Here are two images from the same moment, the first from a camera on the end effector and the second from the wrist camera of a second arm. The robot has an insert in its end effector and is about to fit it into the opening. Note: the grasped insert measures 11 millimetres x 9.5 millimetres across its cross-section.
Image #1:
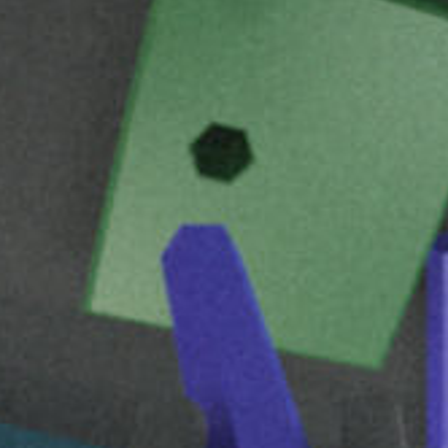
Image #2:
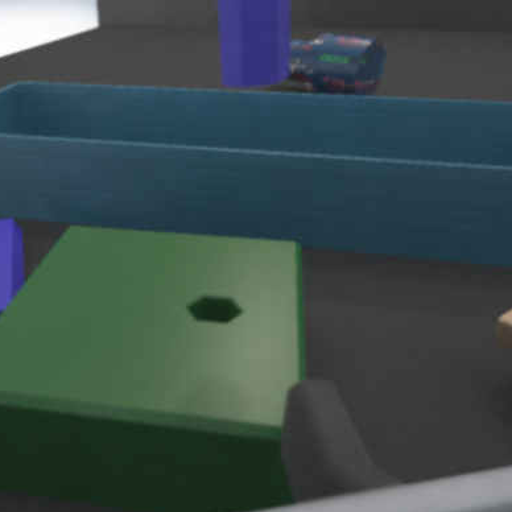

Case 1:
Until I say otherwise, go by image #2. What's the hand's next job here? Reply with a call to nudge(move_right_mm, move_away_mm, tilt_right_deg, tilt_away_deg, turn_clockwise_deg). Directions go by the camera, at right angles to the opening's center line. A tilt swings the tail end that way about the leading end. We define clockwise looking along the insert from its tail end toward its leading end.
nudge(-4.2, 0.8, 7, 0, 11)
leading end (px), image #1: x=200, y=255
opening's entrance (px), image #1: x=221, y=153
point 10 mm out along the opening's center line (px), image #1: x=223, y=173
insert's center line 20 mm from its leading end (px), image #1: x=222, y=336
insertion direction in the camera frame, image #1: [-0.11, -0.55, 0.83]
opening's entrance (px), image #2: x=214, y=308
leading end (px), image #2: x=255, y=80
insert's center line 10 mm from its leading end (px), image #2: x=254, y=10
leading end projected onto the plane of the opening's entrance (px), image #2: x=234, y=311
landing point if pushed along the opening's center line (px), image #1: x=199, y=145
